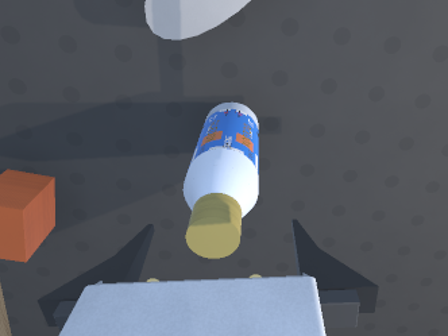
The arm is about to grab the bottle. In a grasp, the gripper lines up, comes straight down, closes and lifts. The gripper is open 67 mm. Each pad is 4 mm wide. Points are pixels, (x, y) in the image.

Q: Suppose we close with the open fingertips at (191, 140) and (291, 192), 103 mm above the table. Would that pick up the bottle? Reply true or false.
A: false
